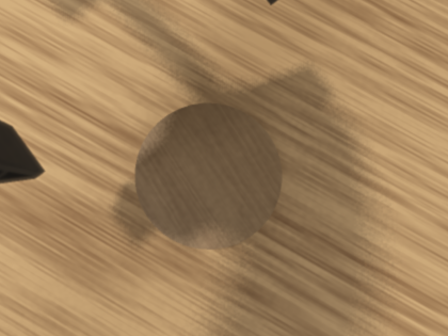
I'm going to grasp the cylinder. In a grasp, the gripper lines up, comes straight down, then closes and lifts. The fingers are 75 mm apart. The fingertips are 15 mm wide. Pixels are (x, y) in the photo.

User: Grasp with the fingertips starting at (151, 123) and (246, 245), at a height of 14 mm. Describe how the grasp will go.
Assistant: It's held firmly, and lifts cleanly.
